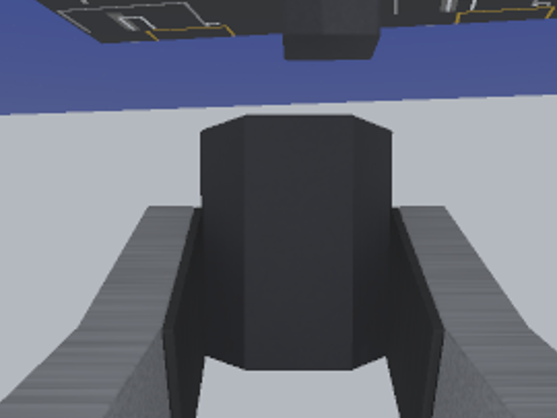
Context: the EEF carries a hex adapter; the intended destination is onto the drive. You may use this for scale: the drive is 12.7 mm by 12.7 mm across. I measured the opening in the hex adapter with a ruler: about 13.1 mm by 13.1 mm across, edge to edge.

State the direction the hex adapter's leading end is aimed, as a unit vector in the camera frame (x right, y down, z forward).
[0.00, -1.00, -0.06]
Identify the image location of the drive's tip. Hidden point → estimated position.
(329, 48)
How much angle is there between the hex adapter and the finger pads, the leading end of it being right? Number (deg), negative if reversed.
0
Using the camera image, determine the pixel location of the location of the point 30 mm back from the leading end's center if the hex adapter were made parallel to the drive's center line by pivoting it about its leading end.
(296, 345)
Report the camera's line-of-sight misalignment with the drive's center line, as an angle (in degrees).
74°
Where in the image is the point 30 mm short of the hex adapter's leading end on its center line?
(296, 345)
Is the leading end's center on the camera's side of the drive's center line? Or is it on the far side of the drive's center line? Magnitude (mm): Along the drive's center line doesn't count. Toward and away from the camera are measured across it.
camera's side, 0.5 mm
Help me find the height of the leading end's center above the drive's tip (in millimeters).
11.2 mm
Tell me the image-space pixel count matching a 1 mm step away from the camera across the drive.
2.1
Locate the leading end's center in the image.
(296, 129)
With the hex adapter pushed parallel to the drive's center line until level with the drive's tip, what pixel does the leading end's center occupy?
(296, 47)
